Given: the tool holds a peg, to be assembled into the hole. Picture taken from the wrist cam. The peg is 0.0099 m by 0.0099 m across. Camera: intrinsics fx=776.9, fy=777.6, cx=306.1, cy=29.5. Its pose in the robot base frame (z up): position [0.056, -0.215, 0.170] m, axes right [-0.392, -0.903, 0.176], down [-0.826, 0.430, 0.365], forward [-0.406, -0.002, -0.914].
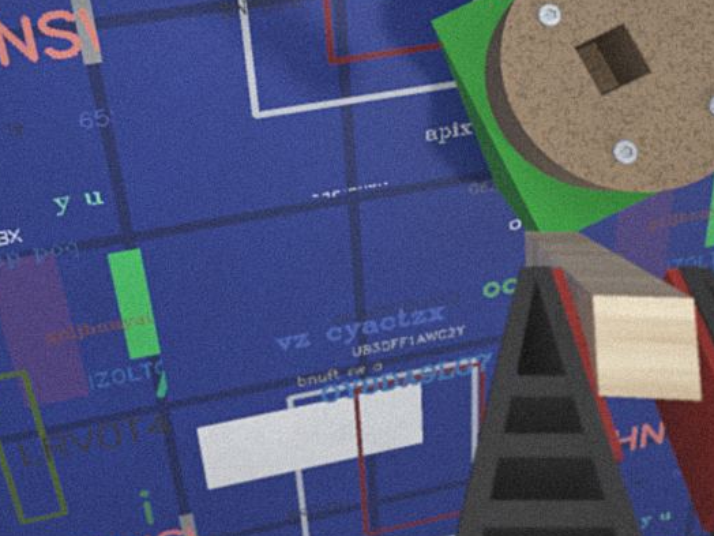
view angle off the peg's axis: 10.0 deg
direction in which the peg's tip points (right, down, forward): [0.17, 0.16, 0.97]
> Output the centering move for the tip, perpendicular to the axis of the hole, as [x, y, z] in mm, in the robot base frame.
[23.5, -30.7, -17.2]
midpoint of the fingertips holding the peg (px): [599, 307]
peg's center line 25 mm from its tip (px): [573, 278]
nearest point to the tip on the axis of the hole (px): [619, 55]
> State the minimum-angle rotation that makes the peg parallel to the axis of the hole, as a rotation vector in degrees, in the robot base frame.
[4, 0, -3]
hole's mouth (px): [613, 59]
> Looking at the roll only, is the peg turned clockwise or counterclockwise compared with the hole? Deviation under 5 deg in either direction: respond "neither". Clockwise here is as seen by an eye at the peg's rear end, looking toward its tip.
clockwise
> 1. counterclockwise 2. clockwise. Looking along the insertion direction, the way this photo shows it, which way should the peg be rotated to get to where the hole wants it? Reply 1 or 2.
1
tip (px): [552, 258]
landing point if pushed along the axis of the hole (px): [547, 256]
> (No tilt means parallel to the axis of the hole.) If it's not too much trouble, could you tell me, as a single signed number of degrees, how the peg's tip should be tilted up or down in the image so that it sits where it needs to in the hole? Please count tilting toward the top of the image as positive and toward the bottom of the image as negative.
-2.0°
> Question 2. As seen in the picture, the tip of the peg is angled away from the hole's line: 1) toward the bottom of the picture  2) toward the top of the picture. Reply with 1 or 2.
2
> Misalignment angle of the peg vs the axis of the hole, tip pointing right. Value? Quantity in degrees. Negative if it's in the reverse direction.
+4.7
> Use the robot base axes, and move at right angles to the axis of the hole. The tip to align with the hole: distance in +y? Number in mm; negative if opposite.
-30.7
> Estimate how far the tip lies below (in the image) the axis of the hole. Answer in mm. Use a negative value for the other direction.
+39.3
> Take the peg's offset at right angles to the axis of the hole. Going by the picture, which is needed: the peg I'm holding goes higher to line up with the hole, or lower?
higher
